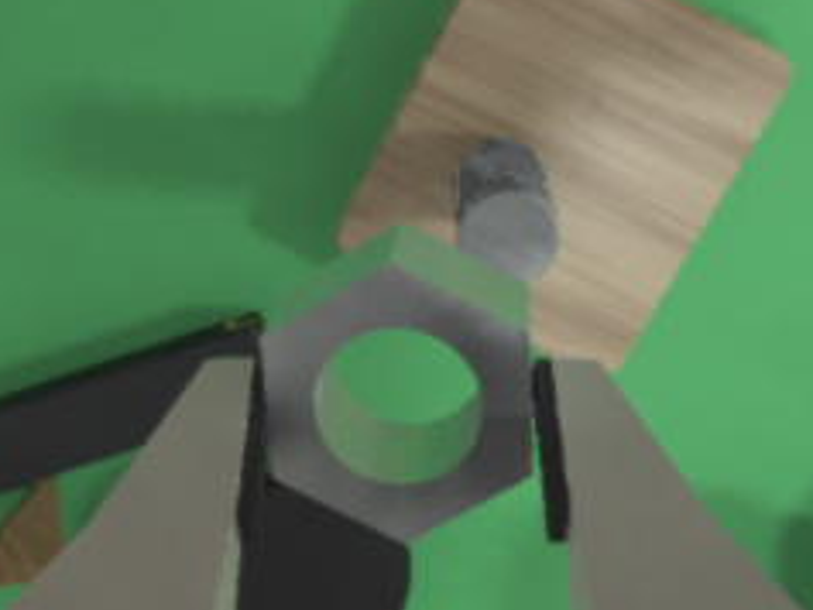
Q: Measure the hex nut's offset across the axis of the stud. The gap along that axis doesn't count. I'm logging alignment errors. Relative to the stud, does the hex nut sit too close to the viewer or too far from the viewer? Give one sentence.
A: It sits too close to the viewer.

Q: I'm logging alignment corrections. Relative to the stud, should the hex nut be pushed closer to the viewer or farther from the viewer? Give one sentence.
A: It should be pushed farther from the viewer.

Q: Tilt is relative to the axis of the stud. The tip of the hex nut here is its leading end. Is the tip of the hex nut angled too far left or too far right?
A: Too far right

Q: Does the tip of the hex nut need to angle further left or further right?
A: Further left

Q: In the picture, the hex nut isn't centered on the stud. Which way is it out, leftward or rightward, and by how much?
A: Leftward, 13.1 mm
